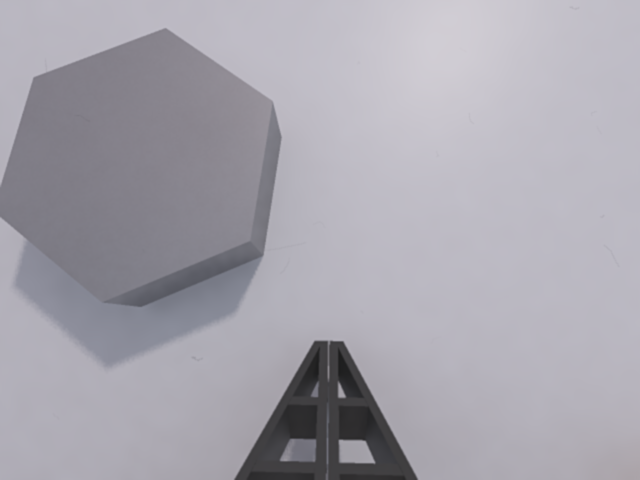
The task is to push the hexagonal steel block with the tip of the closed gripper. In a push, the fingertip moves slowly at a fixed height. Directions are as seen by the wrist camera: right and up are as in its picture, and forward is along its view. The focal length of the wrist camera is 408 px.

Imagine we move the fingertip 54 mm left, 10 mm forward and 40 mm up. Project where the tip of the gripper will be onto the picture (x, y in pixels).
(151, 215)

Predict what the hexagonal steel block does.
It slides, and turns clockwise by about 15° (seen from above).
